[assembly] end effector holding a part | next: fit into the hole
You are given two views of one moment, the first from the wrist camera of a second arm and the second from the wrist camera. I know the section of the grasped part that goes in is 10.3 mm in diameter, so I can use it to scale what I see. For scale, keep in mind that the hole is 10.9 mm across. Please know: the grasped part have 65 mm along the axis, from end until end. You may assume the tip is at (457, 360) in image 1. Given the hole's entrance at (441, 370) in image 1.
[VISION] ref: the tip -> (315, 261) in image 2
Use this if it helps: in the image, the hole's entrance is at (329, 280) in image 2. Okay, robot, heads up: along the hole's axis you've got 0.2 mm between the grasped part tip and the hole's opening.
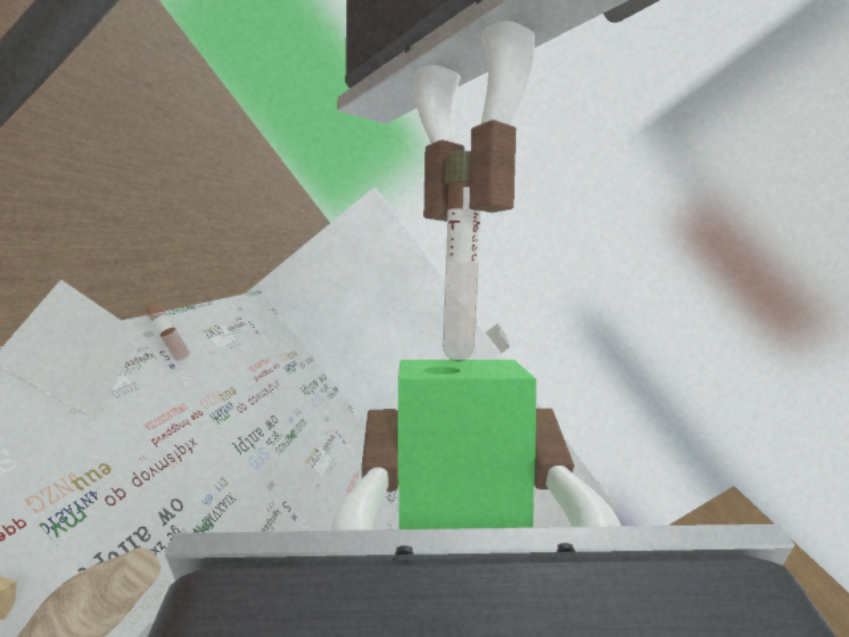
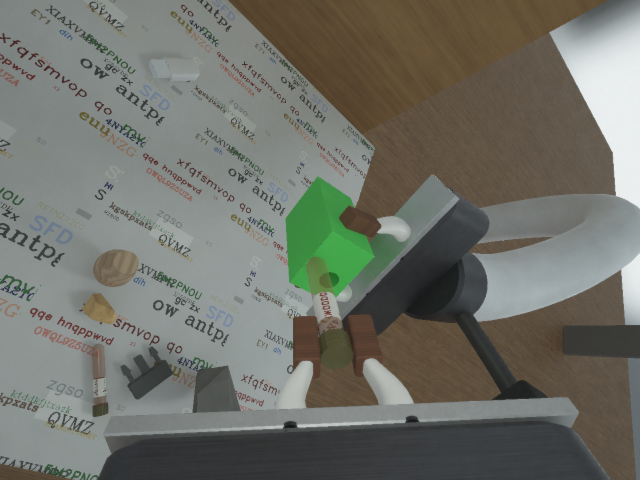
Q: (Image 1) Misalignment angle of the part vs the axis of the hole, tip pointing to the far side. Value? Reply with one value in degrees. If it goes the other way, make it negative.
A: 0.9

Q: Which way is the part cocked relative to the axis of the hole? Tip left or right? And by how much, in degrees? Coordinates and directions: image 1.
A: Left, 2.1°

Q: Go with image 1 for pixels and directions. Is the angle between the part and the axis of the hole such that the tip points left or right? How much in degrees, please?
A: Left, 2.1°

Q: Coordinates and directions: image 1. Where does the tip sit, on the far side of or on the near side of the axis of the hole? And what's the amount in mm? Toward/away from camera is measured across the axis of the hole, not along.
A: Far side, 14.4 mm

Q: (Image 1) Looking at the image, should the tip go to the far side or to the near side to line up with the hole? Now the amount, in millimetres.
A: Near side, 14.4 mm
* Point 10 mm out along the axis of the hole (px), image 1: (442, 336)
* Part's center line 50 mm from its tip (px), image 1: (464, 203)
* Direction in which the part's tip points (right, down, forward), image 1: [-0.04, 0.99, 0.12]
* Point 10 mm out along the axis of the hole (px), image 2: (331, 292)
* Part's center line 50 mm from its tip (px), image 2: (330, 329)
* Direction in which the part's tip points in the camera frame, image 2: [-0.14, -0.51, 0.85]
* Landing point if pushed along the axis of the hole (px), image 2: (315, 261)
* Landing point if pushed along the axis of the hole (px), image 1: (457, 361)

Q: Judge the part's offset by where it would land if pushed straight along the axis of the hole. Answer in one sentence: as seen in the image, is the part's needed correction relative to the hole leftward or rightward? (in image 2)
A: Its needed correction is rightward.

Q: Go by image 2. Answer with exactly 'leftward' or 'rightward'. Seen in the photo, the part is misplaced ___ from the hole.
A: leftward

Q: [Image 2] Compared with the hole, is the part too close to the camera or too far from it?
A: Too close

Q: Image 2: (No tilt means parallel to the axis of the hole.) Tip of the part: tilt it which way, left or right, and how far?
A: 2.1° to the right
